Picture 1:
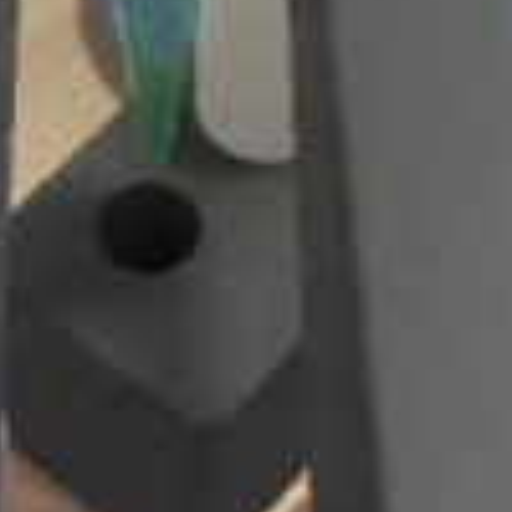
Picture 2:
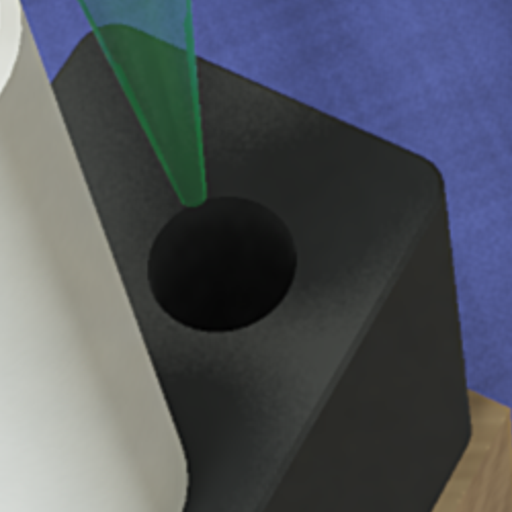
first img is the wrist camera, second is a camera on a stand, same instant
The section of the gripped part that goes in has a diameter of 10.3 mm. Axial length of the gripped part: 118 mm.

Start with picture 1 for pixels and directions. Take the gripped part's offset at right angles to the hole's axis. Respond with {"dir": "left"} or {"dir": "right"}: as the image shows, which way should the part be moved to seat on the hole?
{"dir": "left"}
